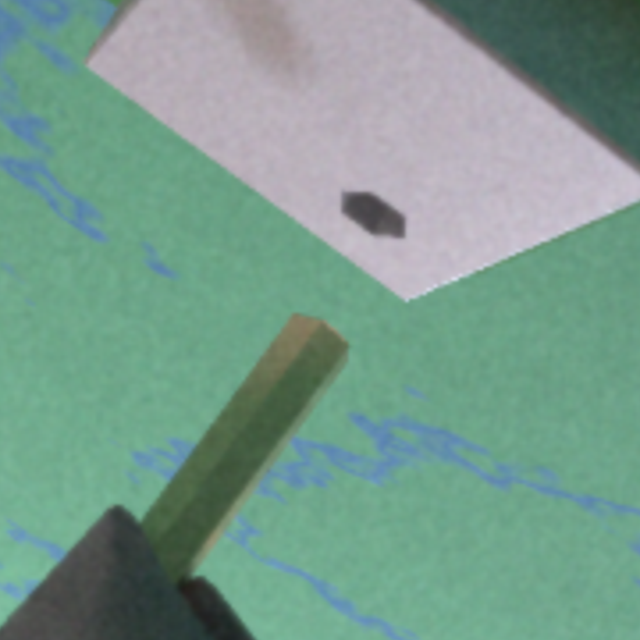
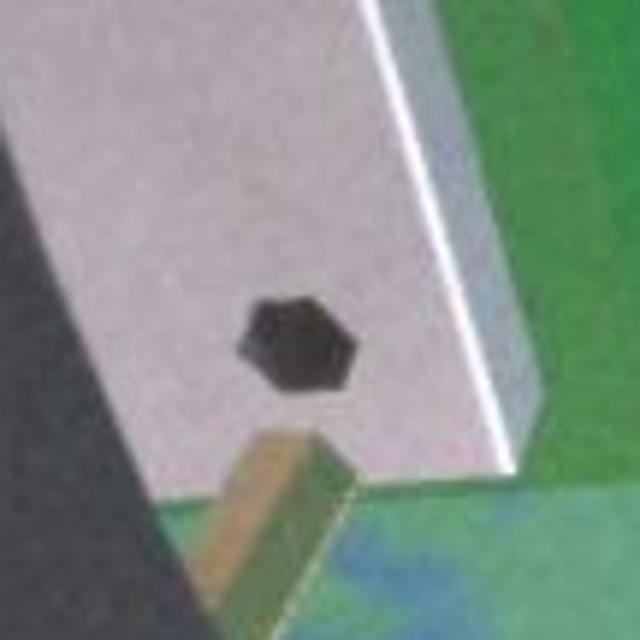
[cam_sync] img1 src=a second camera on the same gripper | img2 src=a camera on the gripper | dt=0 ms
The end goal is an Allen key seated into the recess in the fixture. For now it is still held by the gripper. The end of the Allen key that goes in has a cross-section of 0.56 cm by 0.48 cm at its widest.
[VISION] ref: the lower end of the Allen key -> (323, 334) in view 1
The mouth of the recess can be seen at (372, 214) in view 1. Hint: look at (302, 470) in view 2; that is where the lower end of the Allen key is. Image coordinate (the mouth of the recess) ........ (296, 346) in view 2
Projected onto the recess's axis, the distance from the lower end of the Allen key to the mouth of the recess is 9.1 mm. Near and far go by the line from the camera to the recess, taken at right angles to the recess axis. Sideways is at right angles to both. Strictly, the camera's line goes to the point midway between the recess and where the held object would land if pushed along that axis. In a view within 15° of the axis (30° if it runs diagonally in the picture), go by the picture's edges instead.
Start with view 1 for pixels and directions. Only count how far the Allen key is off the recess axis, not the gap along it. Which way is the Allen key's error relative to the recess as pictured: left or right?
Right
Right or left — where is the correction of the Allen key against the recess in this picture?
Left
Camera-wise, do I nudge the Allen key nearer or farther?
nearer
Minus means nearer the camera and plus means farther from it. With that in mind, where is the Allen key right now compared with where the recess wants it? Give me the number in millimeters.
+2 mm
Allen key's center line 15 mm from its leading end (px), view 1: (206, 493)
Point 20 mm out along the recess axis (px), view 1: (239, 439)
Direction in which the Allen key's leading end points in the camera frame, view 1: [0.59, -0.79, 0.16]
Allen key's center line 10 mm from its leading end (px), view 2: (230, 595)
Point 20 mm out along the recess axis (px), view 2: (185, 571)
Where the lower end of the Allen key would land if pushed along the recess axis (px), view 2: (346, 374)
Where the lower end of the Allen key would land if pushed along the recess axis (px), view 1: (381, 235)
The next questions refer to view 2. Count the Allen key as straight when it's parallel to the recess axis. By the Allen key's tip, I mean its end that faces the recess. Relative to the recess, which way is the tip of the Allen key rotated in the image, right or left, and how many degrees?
Right, 2.9 degrees
